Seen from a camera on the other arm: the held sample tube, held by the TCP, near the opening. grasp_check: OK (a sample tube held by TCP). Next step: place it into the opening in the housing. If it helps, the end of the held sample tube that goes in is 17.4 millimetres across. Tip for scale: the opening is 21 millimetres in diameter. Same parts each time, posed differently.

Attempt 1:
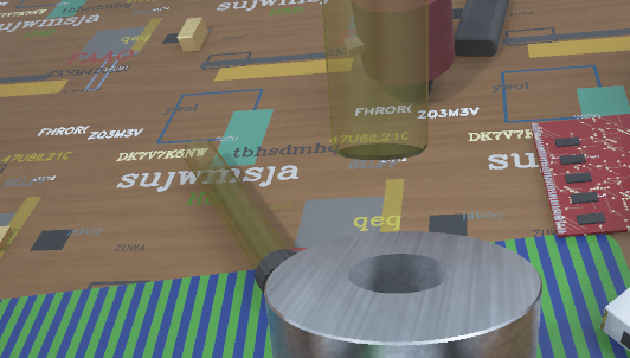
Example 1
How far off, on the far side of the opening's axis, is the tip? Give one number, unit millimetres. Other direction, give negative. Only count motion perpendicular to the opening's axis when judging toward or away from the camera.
-4.0

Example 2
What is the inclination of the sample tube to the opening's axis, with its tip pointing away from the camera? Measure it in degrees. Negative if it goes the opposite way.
0
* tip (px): x=380, y=151
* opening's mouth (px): x=398, y=272
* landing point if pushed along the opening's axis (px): x=384, y=280
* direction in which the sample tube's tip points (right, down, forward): [0.02, 0.91, 0.41]

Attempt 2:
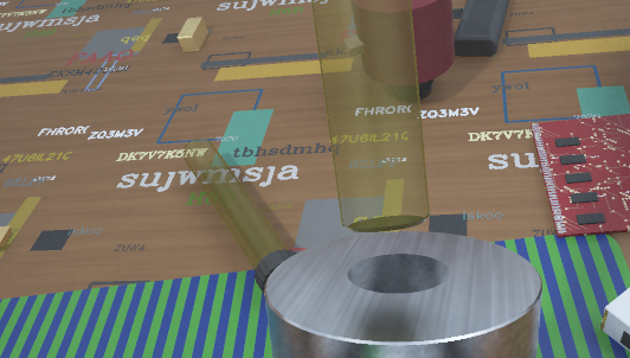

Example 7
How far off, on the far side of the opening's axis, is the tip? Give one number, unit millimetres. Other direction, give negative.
-1.3

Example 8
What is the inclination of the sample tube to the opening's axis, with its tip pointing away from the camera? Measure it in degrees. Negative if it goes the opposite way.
-7
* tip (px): x=386, y=223
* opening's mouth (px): x=398, y=272
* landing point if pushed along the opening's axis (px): x=388, y=274
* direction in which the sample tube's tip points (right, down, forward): [0.10, 0.95, 0.29]

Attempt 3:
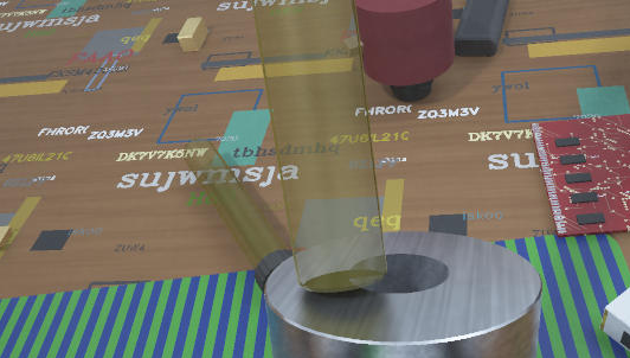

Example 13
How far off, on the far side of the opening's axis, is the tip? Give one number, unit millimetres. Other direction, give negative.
-6.4

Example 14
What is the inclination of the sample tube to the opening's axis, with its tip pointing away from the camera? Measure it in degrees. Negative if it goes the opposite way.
-9
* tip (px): x=343, y=280
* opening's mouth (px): x=398, y=272
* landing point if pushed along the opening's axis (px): x=343, y=287
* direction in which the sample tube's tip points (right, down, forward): [0.11, 0.96, 0.27]

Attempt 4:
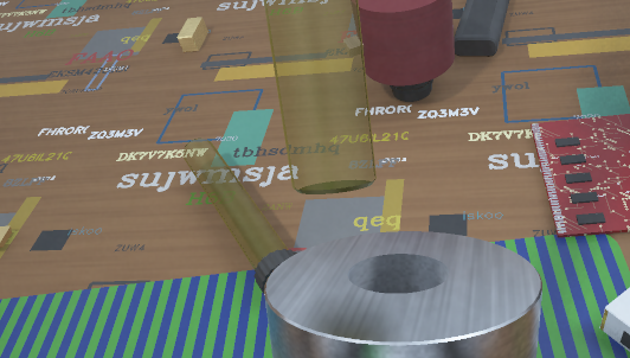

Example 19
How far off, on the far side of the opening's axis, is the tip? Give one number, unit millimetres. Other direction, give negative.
8.8

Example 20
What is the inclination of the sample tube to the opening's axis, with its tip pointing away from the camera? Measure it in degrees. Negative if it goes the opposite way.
-5
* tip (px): x=335, y=186
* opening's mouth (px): x=398, y=272
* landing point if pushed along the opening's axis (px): x=340, y=259
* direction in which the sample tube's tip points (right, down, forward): [0.09, 0.94, 0.33]

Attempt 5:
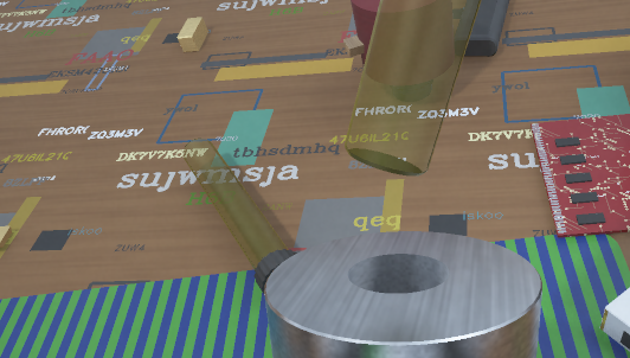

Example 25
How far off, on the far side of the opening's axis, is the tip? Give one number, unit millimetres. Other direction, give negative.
6.2

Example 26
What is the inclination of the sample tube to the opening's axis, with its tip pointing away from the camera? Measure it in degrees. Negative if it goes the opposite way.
1
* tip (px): x=385, y=161
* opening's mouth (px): x=398, y=272
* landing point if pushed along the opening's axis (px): x=388, y=261
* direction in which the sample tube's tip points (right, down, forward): [-0.28, 0.87, 0.40]

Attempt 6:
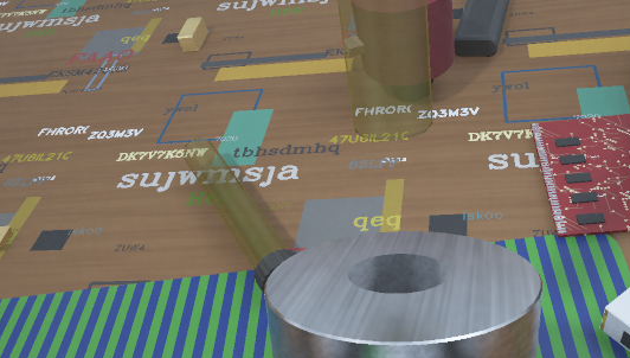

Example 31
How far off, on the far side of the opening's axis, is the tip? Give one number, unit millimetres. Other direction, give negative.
19.7

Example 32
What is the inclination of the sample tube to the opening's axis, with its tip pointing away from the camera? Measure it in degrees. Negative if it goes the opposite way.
8
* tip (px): x=393, y=128
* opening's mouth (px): x=398, y=272
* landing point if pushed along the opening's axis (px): x=396, y=239
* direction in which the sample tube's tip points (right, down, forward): [0.08, 0.84, 0.53]

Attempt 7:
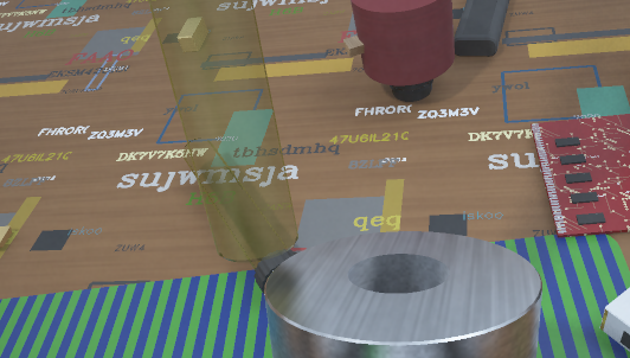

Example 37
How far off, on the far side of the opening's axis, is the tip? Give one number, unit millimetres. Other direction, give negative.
11.6

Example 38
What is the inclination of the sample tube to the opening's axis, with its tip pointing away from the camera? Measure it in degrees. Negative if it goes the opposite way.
3
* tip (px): x=259, y=246
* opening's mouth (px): x=398, y=272
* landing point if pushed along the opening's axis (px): x=261, y=261
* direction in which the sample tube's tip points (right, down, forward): [0.09, 0.88, 0.47]

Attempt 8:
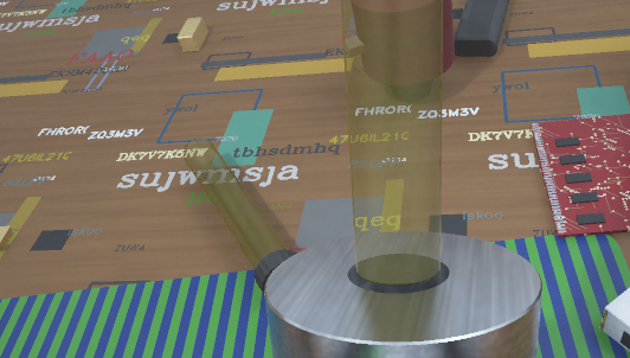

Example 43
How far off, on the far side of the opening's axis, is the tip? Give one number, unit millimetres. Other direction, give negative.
0.0

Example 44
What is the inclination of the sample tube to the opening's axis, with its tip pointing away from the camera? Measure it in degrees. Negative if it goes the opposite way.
0
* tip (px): x=398, y=271
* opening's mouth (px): x=398, y=272
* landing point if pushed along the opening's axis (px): x=398, y=272
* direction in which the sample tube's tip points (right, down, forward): [0.02, 0.91, 0.41]
